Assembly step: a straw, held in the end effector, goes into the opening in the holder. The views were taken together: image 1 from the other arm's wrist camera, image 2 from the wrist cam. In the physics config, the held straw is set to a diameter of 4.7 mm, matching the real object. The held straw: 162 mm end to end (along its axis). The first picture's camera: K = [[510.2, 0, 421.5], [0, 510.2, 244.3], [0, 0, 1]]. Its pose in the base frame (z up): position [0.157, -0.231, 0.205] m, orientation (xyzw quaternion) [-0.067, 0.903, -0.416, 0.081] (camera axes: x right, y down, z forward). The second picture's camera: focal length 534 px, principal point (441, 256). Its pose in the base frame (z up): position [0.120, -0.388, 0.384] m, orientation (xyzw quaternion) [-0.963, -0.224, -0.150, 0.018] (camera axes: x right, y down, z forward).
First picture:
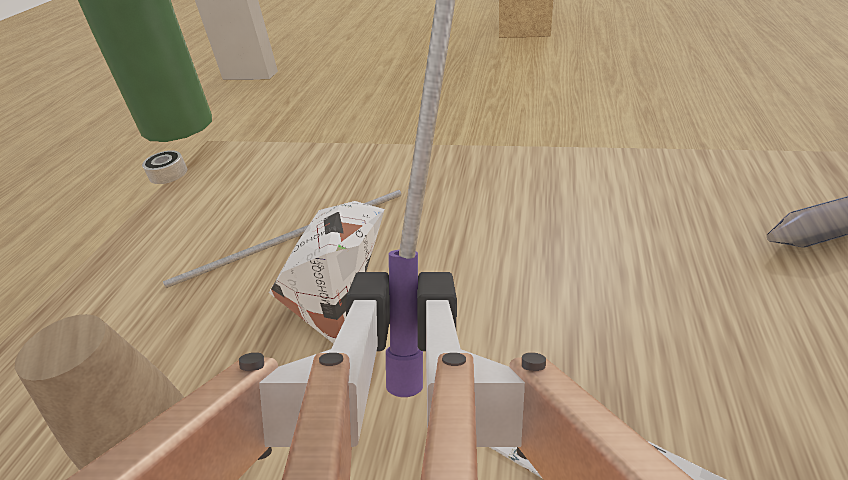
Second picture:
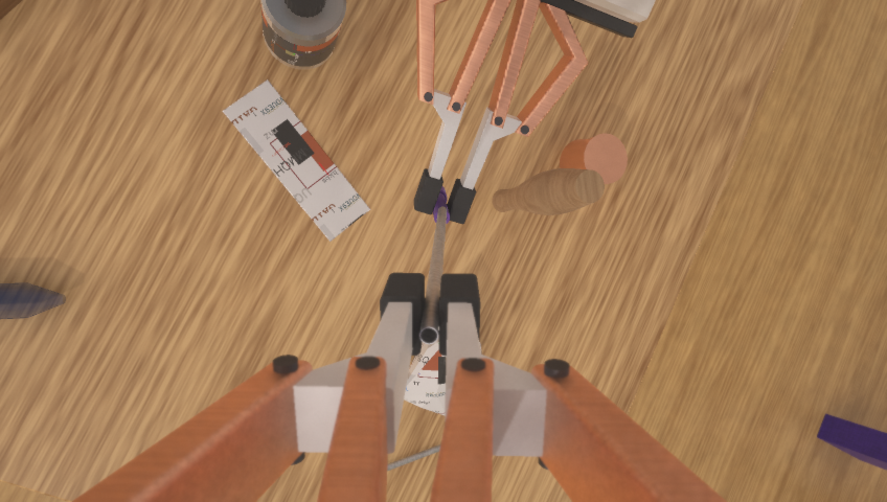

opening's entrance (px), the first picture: (403, 253)
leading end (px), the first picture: (406, 255)
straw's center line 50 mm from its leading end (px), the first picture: (434, 73)
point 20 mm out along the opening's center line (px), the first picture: (402, 185)
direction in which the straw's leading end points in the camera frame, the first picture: [-0.15, 0.92, 0.36]
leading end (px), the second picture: (442, 210)
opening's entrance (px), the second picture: (442, 217)
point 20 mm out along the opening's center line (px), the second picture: (445, 231)
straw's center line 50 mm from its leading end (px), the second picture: (440, 232)
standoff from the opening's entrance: 1 mm
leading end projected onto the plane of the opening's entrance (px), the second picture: (442, 210)
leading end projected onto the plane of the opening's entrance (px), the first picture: (406, 257)
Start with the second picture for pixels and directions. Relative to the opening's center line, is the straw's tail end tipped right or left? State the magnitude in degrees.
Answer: left, 4°
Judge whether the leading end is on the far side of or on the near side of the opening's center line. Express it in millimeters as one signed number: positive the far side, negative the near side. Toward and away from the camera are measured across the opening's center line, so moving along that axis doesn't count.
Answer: -4
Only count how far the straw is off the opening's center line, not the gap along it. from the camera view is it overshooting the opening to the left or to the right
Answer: to the right
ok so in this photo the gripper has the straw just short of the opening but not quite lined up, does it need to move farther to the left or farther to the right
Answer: farther to the left
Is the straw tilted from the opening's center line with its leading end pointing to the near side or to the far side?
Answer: far side
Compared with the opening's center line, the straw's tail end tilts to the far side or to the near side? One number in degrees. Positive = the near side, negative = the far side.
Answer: 10
